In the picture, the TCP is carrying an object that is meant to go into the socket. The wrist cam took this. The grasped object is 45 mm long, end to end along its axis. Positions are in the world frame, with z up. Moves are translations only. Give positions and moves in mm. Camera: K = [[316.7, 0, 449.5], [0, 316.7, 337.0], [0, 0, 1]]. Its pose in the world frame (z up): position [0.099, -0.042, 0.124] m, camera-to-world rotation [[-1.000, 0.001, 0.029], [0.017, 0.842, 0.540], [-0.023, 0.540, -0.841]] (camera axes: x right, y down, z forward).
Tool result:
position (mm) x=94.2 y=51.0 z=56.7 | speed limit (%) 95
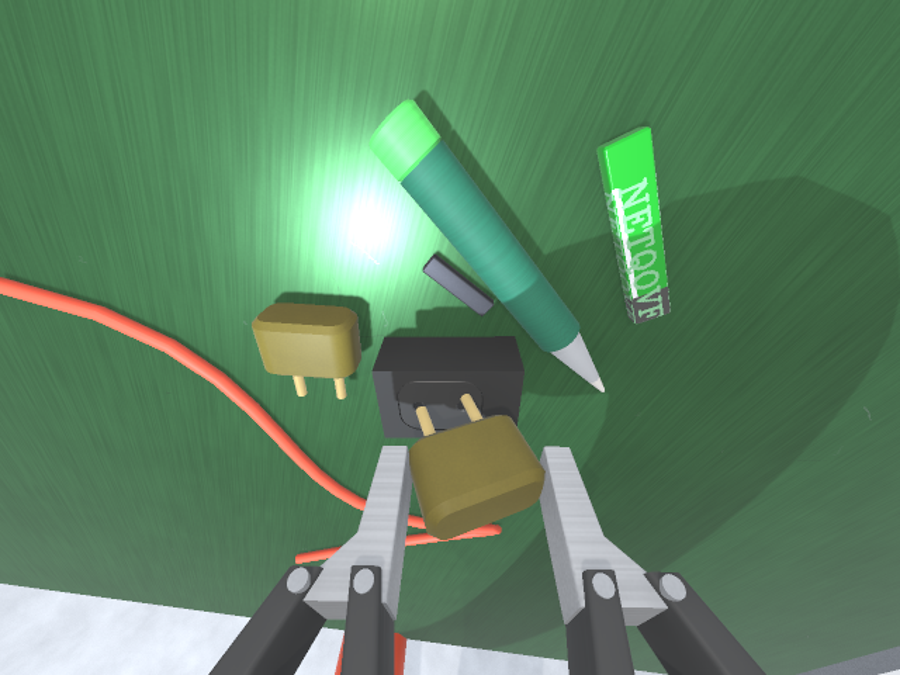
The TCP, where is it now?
x=94.2 y=51.0 z=56.7
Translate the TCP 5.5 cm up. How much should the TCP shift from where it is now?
x=0.0 y=0.0 z=55.0
